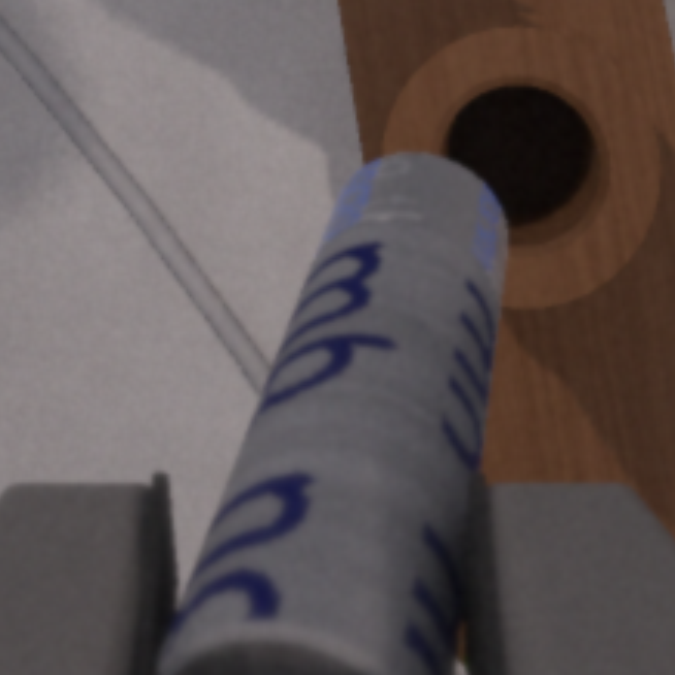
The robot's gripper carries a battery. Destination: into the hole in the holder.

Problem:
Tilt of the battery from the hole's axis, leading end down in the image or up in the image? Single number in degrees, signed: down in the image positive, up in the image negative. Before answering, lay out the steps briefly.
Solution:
Leading end at (419, 232)
30 mm back along its center line: (357, 476)
If it were straight, that would be at (389, 299)
The difference has a component of 185.7 px down in the image
At about 17.45 px/mm, that's 185.7 / 17.45 = 10.6 mm
Its back end leans asin(10.6 / 30) = 21° that way, so its leading end points up in the image
=> -21
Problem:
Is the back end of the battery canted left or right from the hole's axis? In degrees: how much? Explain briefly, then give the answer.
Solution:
Leading end at (419, 232)
30 mm back along its center line: (357, 476)
If it were straight, that would be at (389, 299)
The difference has a component of 36.1 px left
At about 16.74 px/mm, that's 36.1 / 16.74 = 2.2 mm
Its back end leans asin(2.2 / 30) = 4° that way, so its leading end points right
=> left, 4°
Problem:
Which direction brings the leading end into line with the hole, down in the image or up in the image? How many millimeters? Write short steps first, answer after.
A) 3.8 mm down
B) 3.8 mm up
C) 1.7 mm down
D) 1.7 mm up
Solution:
Leading end at (419, 232), hole at (519, 165)
Gap along the axis ≈ 18.7 mm
Pushed straight in, it lands at (430, 206)
Its miss has a component of 41.4 px down in the image
Scale that way ≈ 10.9 px/mm
Offset = 41.4 / 10.9 = 3.8 mm
=> B
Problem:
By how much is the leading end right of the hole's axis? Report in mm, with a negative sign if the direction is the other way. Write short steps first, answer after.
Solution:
Leading end at (419, 232), hole at (519, 165)
Gap along the axis ≈ 18.7 mm
Pushed straight in, it lands at (430, 206)
Its miss has a component of 88.9 px left
Scale that way ≈ 10.74 px/mm
Offset = 88.9 / 10.74 = 8.3 mm
=> -8.3
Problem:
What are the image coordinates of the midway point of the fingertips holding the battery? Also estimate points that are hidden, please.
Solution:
(318, 527)
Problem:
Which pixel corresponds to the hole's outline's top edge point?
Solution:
(517, 84)
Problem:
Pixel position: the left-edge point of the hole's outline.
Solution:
(438, 165)
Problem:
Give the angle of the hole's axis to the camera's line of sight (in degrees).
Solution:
5°
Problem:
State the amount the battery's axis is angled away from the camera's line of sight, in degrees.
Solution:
29°
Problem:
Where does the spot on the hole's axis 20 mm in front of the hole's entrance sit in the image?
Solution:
(522, 187)
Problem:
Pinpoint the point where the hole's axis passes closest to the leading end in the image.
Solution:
(522, 185)
